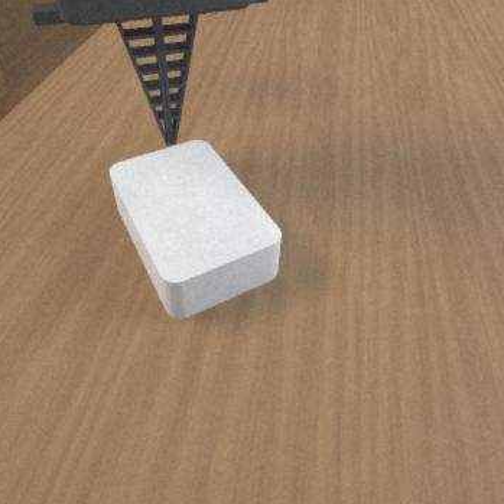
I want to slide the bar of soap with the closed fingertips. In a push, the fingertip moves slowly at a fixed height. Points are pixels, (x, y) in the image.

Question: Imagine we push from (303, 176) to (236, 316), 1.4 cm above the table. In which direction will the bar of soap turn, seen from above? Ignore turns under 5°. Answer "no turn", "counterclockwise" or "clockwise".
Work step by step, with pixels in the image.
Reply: In the image, it goes mostly down.
The center of mass is at (189, 217).
The push's line passes right of the center of mass.
Pushing down, right of the center of mass, turns it clockwise.
Answer: clockwise
